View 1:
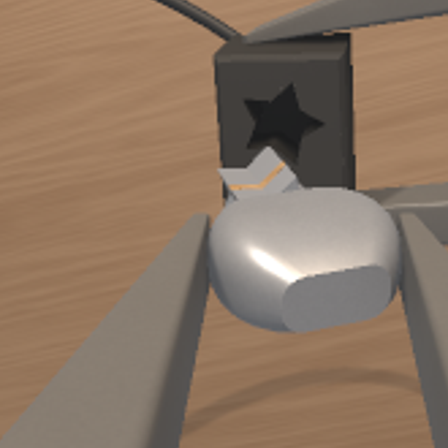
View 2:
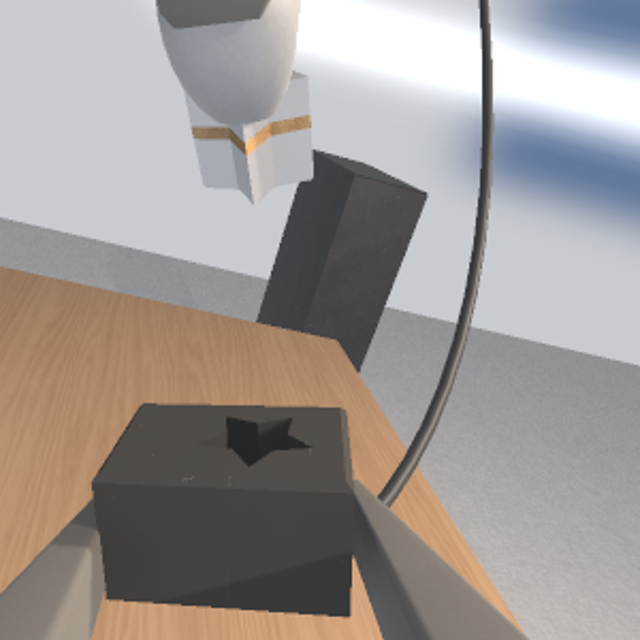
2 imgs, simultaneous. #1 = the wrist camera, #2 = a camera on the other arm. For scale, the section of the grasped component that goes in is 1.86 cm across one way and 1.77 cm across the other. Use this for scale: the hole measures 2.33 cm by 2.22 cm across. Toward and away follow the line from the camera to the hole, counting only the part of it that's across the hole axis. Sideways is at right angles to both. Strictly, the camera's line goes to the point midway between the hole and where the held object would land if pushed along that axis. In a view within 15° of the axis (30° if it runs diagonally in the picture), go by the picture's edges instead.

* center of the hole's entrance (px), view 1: (280, 124)
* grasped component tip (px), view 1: (254, 188)
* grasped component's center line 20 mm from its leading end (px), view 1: (286, 231)
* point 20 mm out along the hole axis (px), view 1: (268, 149)
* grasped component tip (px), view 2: (259, 174)
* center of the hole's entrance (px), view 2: (255, 437)
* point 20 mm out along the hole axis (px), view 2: (252, 343)
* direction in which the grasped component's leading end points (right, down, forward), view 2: [0.18, 0.67, 0.72]
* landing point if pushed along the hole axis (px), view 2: (264, 443)
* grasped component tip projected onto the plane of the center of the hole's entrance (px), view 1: (288, 116)
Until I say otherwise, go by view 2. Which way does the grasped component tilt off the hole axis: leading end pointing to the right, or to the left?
right
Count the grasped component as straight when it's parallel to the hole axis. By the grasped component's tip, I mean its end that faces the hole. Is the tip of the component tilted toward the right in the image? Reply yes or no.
yes
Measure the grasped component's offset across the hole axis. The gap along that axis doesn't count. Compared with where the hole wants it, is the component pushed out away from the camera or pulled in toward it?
Pulled in
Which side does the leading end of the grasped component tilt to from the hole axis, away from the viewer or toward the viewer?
away
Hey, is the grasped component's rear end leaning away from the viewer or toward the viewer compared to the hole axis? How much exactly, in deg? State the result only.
27° toward
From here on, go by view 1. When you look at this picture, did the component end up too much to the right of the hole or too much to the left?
right
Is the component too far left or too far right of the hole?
right
